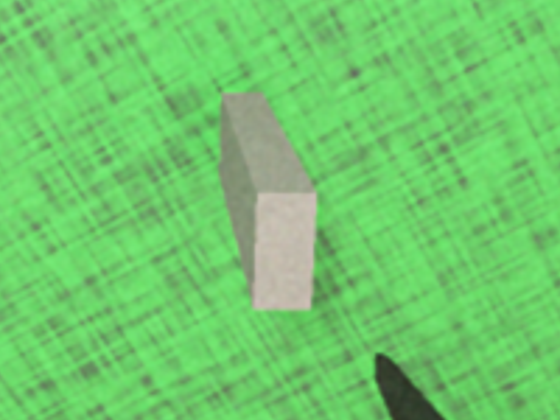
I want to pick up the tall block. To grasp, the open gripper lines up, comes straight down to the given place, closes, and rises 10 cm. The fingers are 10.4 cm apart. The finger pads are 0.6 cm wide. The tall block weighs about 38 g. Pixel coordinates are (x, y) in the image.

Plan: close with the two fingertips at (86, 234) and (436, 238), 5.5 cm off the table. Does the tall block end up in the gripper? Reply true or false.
true
